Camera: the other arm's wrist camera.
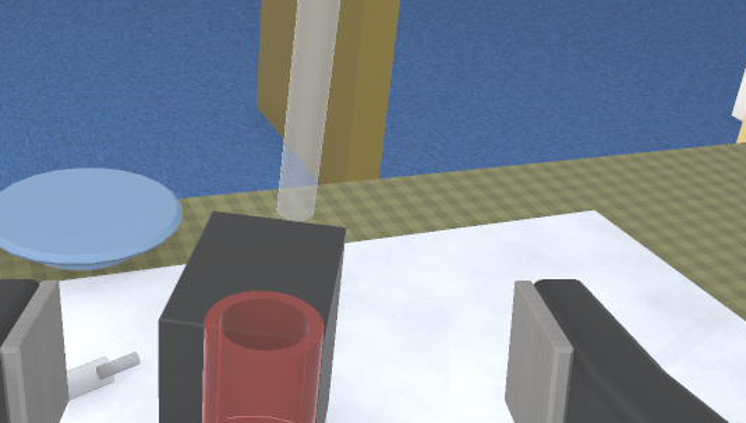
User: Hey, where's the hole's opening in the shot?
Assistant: x=264, y=323
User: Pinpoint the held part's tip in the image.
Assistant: x=295, y=211
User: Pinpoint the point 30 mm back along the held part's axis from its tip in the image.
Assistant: x=316, y=21
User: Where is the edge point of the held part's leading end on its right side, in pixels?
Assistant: x=313, y=212
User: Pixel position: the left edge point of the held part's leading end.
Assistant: x=277, y=209
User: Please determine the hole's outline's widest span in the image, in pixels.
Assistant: 89 px
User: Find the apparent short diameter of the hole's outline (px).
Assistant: 51 px
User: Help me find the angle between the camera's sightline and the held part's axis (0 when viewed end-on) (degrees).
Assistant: 57°
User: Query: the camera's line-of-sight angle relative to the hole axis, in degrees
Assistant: 55°
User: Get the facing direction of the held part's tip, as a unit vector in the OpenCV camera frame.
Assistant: [-0.09, 0.84, 0.53]
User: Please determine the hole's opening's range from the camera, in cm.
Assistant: 15.3 cm
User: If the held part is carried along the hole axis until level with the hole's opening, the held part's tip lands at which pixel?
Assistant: x=285, y=342
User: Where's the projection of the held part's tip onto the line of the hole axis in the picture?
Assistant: x=271, y=194
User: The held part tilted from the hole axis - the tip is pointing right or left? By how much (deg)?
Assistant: left, 2°
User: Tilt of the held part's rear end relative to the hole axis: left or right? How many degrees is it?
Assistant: right, 2°
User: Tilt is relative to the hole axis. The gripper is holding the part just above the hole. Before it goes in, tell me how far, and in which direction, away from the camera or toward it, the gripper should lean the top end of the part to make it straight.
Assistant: 5 degrees, away from the camera
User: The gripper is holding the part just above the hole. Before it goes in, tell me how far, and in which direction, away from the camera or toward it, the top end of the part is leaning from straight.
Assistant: 5 degrees, toward the camera
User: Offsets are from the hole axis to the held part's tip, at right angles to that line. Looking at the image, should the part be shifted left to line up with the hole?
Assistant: Yes
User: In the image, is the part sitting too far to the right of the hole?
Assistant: Yes
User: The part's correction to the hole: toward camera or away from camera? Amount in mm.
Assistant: Away from camera, 4.9 mm.
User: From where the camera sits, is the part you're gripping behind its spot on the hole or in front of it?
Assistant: In front
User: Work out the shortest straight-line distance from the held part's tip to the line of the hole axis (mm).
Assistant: 6.2 mm
